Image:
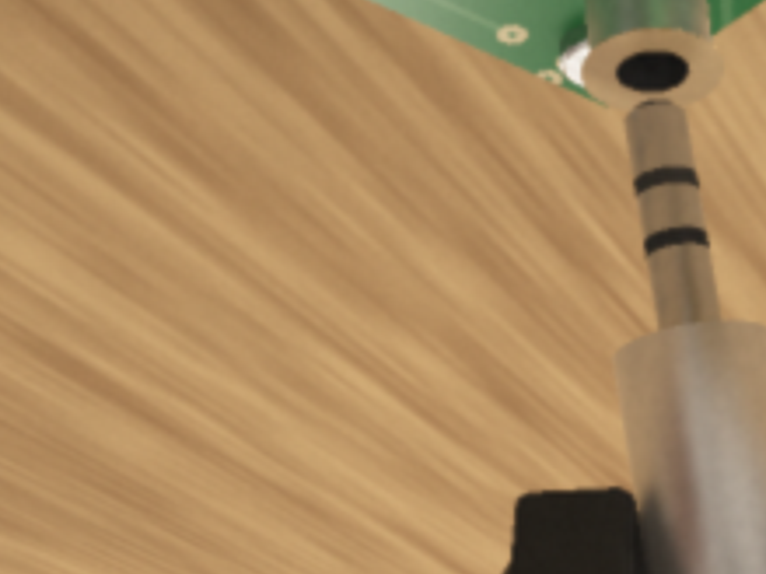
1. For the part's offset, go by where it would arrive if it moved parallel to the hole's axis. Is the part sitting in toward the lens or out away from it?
out
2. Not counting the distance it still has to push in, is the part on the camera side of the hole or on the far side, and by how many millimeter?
On the far side, 1 mm.
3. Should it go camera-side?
Yes.
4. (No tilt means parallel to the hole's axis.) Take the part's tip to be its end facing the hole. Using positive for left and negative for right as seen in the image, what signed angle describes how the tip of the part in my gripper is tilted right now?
4°
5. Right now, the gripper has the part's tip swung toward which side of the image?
Left
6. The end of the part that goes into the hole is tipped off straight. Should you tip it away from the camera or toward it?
away
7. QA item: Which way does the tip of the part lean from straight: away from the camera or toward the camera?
The tip leans 9° toward the camera.
